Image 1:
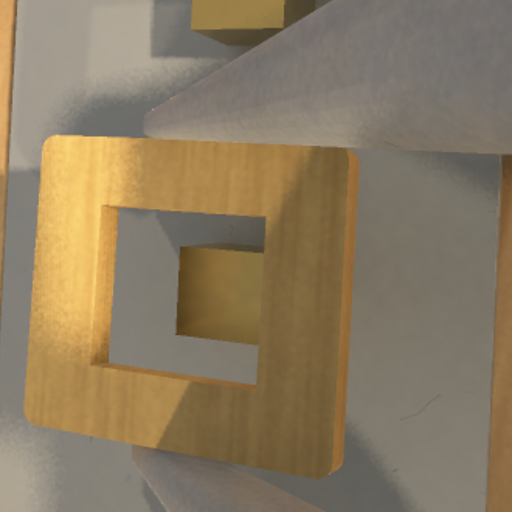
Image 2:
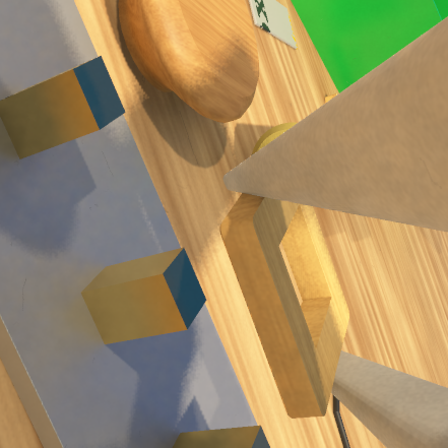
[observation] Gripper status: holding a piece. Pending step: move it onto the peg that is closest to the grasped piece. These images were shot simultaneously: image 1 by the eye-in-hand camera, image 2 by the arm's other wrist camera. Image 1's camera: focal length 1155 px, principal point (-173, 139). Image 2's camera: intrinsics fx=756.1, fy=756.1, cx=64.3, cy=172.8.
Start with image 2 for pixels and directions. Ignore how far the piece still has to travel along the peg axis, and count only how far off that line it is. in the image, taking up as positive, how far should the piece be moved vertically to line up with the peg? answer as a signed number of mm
+2 mm
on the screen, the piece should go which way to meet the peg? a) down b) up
b
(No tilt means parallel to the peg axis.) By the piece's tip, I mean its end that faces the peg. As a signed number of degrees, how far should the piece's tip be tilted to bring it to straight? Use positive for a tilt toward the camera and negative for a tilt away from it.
-3°
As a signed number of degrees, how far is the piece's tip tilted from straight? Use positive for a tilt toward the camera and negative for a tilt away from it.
+3°
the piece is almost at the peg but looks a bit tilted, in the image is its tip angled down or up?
its tip is angled up.
